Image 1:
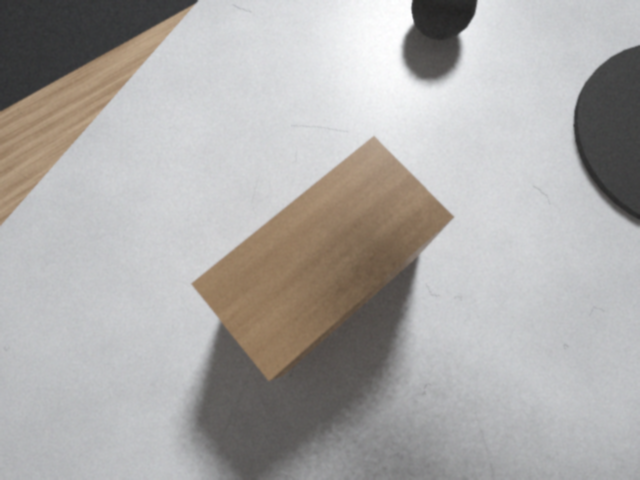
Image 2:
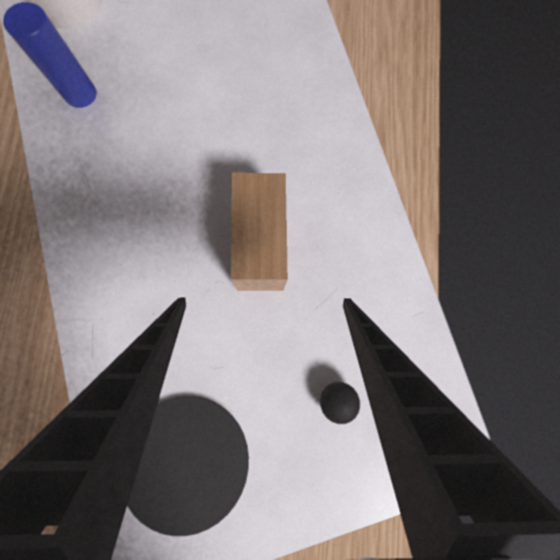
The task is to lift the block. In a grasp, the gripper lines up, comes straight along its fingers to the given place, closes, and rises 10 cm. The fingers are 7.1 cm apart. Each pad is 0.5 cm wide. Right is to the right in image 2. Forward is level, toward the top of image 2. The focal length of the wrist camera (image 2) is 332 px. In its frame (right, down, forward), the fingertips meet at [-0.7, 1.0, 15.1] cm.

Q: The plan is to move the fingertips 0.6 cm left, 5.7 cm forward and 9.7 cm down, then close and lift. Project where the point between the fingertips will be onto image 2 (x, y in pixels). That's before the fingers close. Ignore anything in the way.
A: [258, 242]

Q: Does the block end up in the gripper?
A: Yes

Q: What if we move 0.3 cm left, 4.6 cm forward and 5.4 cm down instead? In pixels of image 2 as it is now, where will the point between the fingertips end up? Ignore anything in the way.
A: [260, 239]

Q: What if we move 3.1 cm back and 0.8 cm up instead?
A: [265, 375]

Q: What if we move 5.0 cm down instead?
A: [265, 311]

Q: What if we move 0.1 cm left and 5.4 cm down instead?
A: [264, 311]
